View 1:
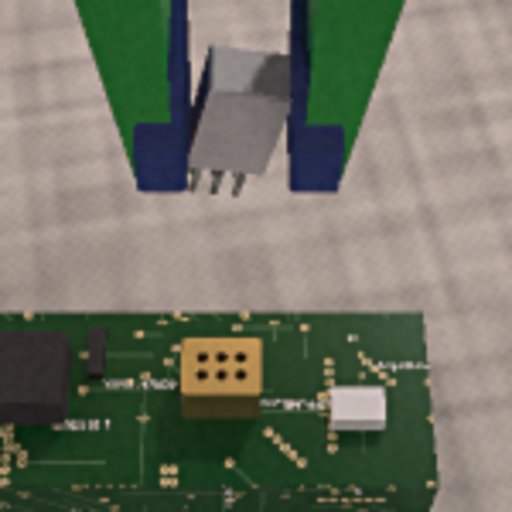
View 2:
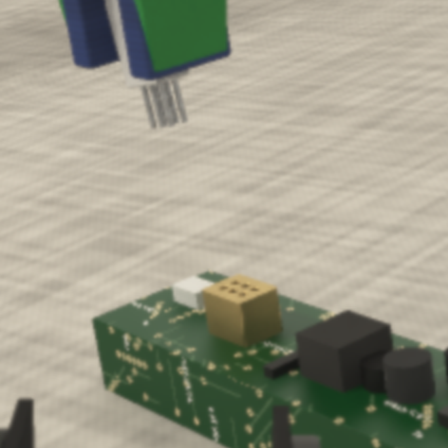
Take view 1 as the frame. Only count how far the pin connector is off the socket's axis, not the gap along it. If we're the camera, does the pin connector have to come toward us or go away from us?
toward us
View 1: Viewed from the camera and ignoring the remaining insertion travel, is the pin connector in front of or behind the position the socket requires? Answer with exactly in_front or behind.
behind
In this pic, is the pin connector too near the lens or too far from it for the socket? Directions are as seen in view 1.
Too far
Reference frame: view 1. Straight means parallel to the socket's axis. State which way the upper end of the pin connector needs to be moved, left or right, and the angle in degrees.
Left, 11 degrees
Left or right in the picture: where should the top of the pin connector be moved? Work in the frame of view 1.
Left
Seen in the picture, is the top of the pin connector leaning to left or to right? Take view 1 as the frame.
right
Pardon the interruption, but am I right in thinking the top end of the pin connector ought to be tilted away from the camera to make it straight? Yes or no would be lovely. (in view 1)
Yes
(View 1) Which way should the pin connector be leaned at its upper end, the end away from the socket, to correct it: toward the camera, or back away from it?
Back away from it
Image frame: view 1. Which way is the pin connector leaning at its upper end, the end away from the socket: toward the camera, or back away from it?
Toward the camera
